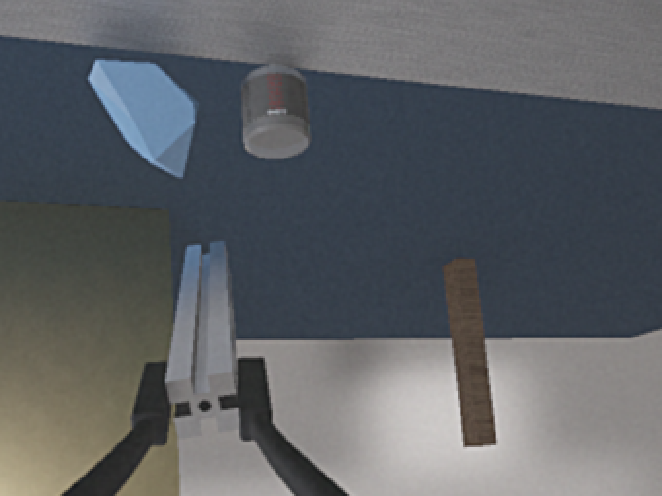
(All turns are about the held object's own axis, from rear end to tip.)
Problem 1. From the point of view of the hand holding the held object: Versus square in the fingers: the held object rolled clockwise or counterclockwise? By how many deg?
Counterclockwise, 7 degrees
